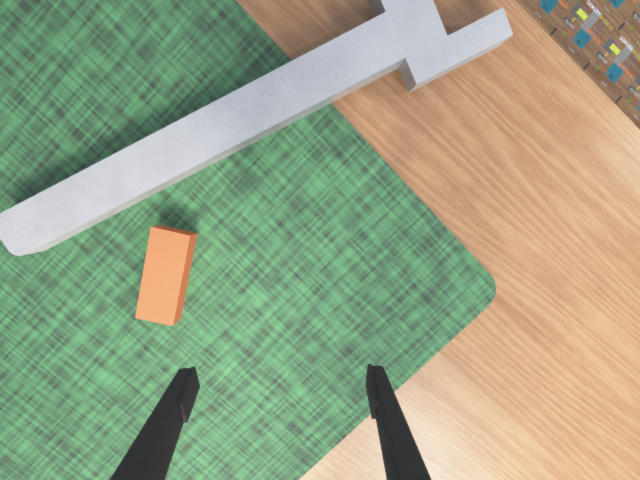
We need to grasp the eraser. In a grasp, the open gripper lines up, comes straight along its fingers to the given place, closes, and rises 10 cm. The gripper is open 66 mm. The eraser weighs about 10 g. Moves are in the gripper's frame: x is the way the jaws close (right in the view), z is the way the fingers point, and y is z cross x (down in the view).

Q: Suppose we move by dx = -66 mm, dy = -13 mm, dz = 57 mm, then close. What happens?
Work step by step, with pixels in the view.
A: Open fingertips: (100, 268) and (227, 268)
Their height above the table: 17 mm
Way in: clear.
Between the pads: nothing. They close 4 mm short of it.
Answer: The fingers miss it, and close on air.
